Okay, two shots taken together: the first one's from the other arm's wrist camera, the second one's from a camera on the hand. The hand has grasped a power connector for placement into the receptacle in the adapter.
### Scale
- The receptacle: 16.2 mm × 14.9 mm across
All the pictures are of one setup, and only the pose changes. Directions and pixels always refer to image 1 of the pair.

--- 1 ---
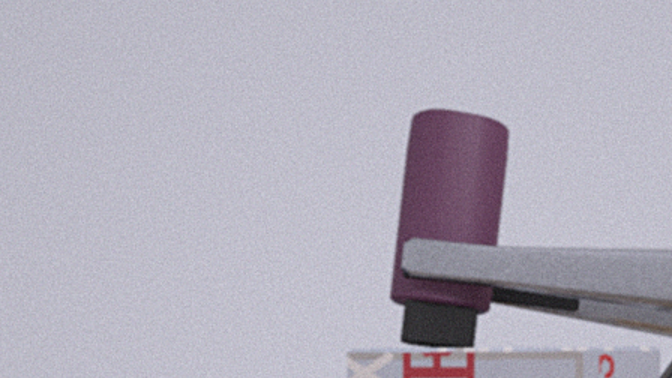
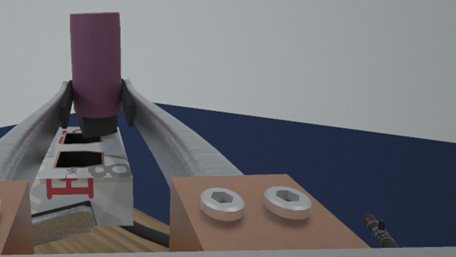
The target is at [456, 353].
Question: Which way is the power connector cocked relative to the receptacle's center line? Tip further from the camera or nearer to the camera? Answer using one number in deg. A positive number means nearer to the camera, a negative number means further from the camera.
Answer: -1

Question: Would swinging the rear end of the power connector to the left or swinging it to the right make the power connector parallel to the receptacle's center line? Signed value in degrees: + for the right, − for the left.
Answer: -7

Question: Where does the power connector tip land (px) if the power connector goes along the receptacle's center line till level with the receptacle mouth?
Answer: [435, 355]

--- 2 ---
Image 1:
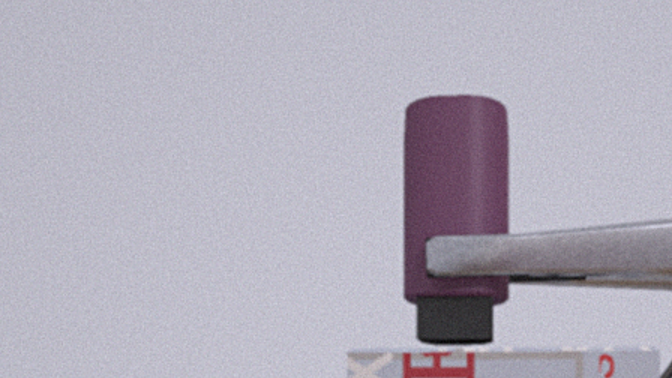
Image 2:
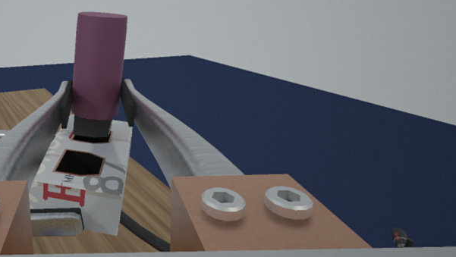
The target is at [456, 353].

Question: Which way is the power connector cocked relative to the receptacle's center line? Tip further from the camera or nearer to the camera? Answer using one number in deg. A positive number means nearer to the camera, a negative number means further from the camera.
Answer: 0

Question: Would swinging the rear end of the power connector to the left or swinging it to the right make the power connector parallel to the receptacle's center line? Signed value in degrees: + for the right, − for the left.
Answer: 0

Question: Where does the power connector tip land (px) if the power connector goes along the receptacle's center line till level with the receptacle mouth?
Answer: [456, 353]

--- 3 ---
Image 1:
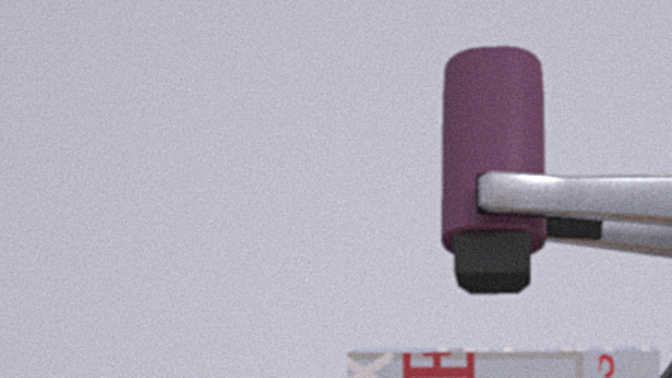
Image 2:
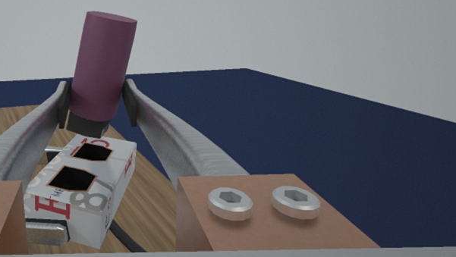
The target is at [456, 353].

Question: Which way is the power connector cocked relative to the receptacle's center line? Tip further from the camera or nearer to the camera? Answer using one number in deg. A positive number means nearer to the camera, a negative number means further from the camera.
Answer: 9

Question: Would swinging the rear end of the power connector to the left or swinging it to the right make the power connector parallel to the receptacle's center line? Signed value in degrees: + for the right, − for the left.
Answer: 0

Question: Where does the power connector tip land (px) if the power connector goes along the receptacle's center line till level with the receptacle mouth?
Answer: [493, 352]

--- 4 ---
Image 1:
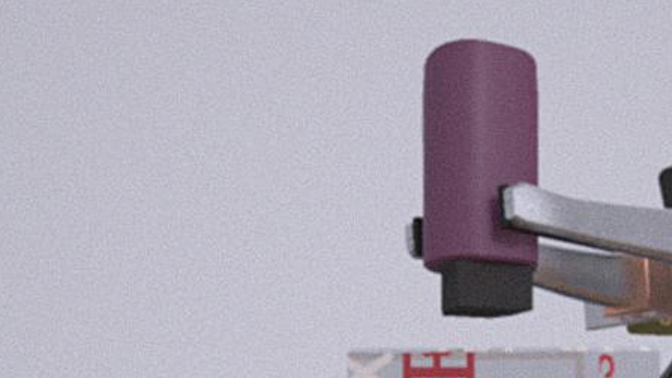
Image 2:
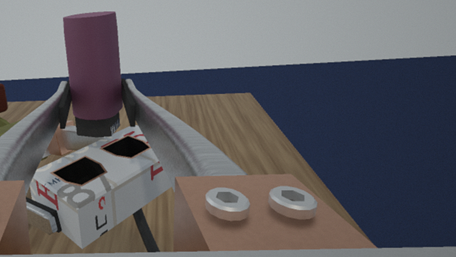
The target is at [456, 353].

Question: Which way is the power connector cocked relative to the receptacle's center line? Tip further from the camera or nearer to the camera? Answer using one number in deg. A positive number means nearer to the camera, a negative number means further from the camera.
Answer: 0

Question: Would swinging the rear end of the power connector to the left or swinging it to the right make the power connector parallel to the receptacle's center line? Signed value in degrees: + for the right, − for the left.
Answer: 0

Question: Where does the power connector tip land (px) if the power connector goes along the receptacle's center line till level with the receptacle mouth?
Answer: [481, 349]

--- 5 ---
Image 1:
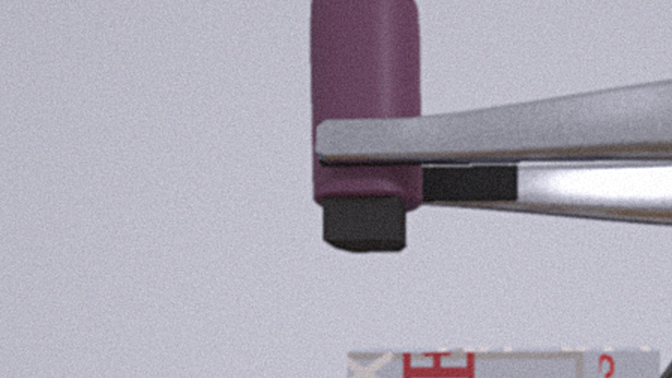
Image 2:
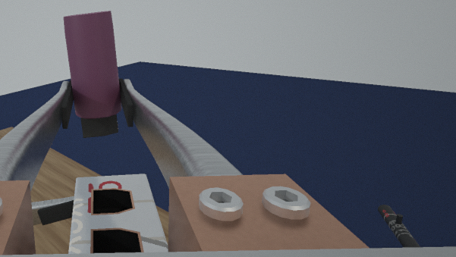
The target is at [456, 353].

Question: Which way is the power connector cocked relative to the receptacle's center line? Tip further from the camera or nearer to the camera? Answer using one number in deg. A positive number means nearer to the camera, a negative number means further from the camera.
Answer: -3

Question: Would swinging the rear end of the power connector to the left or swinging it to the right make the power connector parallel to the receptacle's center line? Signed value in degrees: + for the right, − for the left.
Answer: 0

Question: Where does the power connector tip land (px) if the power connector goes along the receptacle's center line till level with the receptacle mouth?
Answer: [369, 352]

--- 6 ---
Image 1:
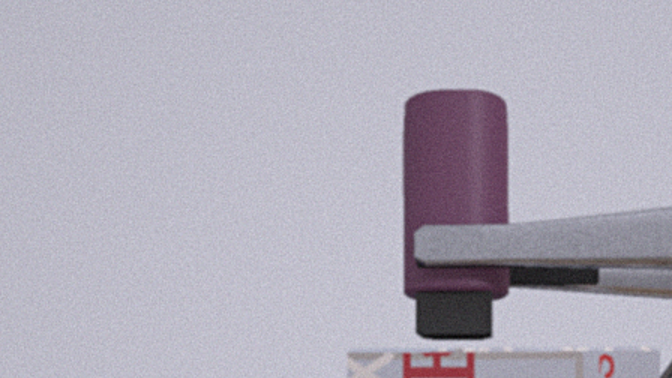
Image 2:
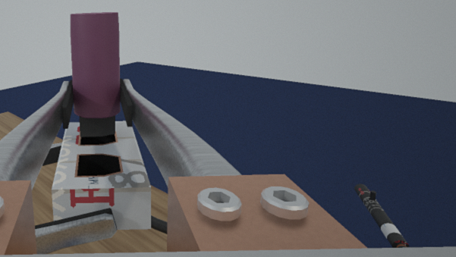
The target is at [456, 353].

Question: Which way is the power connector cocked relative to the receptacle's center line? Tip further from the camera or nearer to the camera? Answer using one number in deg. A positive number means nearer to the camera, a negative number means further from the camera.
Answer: 0

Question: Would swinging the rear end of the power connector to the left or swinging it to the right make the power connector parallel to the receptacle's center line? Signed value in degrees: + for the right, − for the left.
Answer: 0

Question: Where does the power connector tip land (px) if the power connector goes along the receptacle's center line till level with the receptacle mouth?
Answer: [456, 353]
